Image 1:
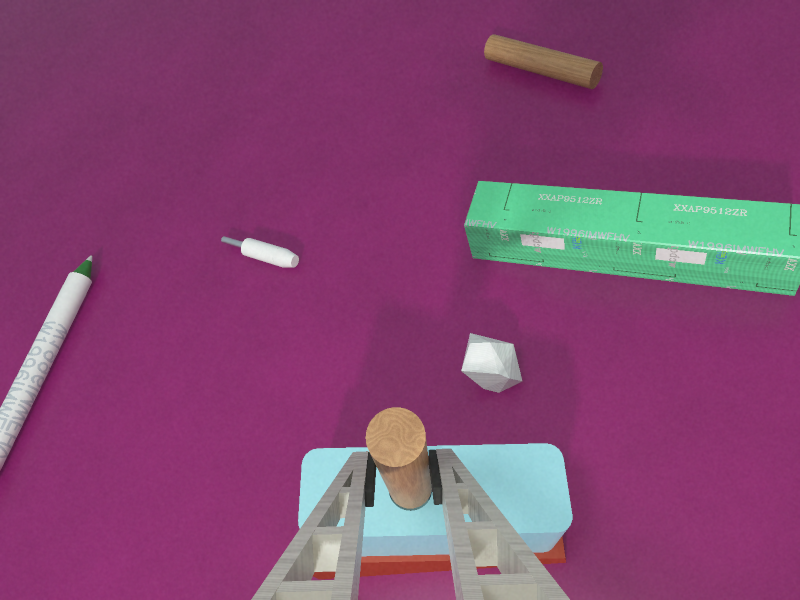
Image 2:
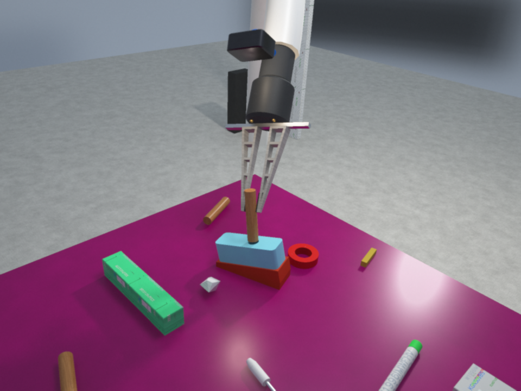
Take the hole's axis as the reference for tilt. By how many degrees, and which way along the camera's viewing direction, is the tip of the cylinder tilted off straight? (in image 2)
5° toward the camera
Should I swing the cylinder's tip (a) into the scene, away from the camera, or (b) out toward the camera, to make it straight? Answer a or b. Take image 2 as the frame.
a
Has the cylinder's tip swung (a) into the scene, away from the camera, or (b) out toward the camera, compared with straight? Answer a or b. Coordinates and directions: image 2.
b
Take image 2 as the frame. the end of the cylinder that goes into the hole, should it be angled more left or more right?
right
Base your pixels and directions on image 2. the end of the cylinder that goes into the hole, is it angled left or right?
left
